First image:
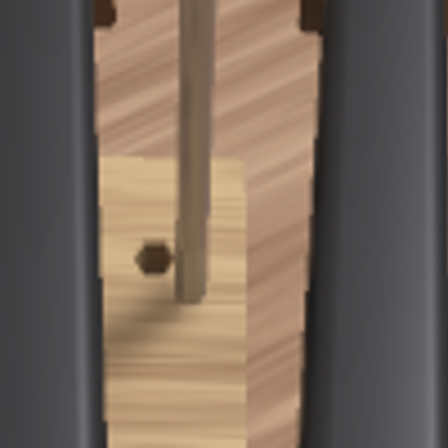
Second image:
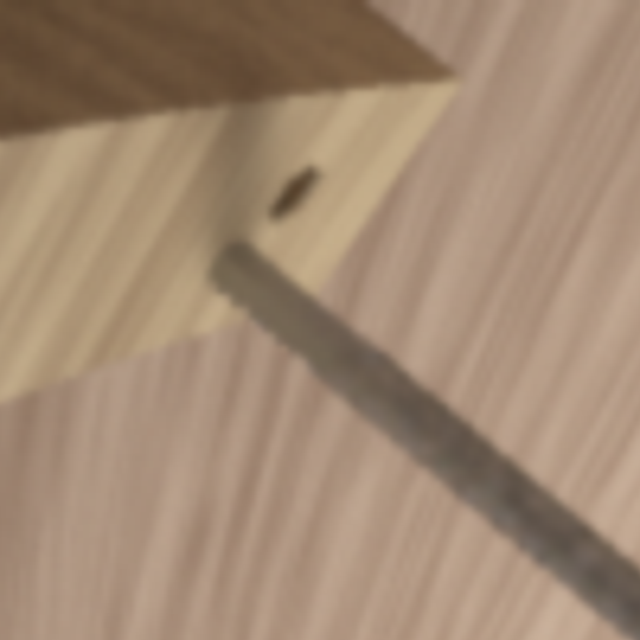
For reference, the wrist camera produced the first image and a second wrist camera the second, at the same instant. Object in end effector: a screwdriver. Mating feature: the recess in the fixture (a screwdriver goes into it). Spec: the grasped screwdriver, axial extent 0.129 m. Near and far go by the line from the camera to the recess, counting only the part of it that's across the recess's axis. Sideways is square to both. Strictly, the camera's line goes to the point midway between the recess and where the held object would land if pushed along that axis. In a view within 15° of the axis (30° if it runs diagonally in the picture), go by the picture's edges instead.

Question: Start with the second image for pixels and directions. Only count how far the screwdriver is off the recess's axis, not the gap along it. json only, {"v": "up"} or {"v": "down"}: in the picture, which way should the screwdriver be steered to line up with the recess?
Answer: {"v": "up"}
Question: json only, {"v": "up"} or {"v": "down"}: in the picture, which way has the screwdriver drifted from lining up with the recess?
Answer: {"v": "down"}
